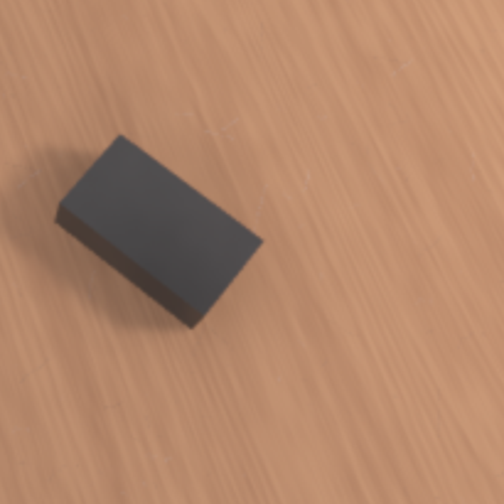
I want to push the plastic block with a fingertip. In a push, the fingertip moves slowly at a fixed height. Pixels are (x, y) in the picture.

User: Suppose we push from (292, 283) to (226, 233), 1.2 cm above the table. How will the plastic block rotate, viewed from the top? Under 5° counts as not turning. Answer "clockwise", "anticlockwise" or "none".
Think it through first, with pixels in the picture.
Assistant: In the picture, it goes mostly left.
The center of mass is at (155, 231).
The push's line passes above the center of mass.
Pushing left, above the center of mass, turns it counterclockwise.
Answer: anticlockwise
